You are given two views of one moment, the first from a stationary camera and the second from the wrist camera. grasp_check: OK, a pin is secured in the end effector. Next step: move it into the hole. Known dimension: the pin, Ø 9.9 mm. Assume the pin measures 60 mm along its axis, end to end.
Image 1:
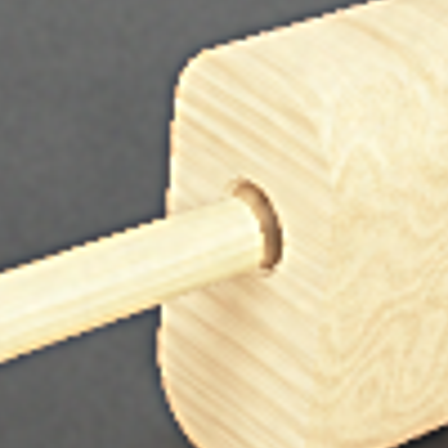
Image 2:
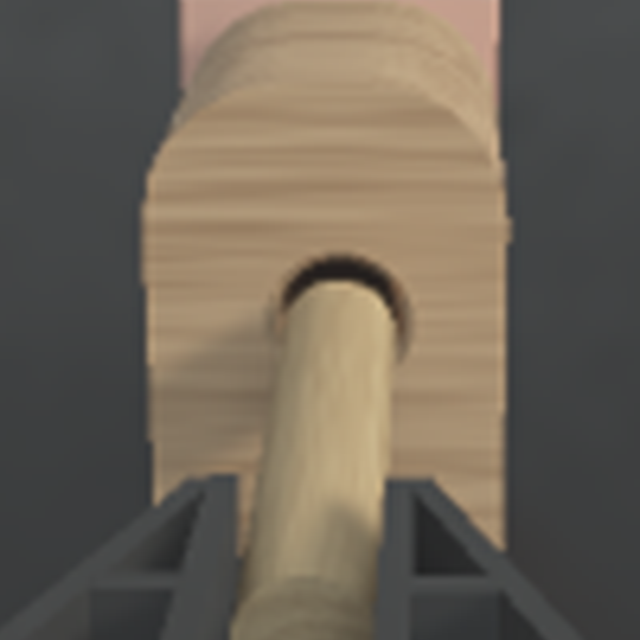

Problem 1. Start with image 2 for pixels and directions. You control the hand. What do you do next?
It's lined up and straight, so guide it straight in.
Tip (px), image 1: (238, 234)
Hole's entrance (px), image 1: (250, 228)
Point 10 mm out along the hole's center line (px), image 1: (190, 249)
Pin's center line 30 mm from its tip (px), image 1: (48, 300)
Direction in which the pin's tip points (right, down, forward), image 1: [0.78, -0.35, 0.51]
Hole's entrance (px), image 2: (339, 323)
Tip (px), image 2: (338, 333)
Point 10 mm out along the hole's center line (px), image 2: (334, 362)
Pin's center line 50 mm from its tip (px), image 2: (312, 580)
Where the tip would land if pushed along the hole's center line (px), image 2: (339, 326)
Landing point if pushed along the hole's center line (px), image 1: (250, 230)
